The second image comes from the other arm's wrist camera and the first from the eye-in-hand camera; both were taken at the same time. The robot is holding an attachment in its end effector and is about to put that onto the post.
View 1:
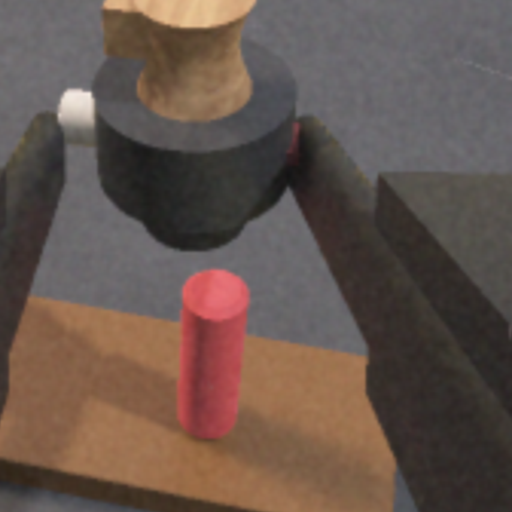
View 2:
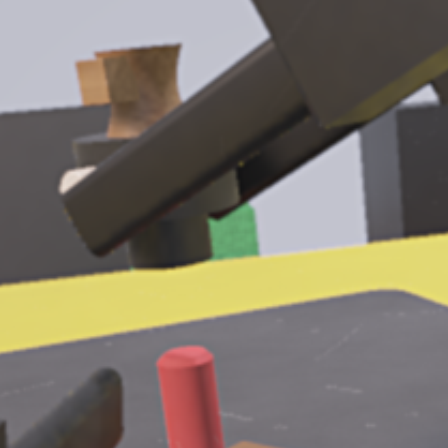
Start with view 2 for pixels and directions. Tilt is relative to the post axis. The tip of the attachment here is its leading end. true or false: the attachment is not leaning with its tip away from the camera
false
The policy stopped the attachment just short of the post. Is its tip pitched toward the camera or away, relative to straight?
Its tip is pitched away from the camera.
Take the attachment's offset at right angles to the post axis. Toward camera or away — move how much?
5.1 mm away from the camera.
